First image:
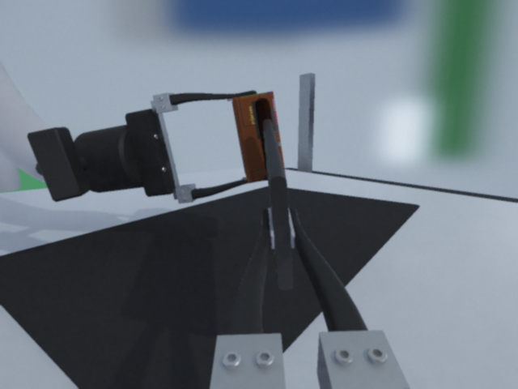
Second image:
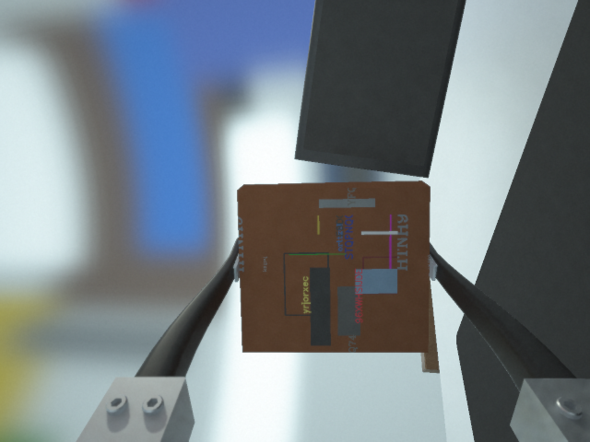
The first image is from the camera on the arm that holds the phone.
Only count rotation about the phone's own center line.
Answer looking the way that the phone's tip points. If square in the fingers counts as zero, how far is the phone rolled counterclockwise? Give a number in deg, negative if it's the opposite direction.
3
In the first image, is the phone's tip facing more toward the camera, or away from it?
Away
